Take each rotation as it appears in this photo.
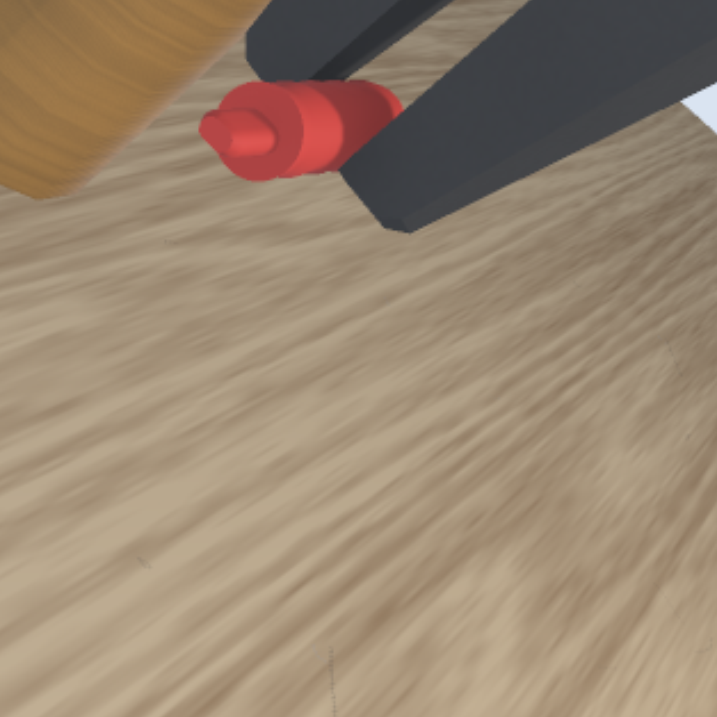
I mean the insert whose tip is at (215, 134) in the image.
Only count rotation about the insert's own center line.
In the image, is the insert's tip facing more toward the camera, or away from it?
Toward
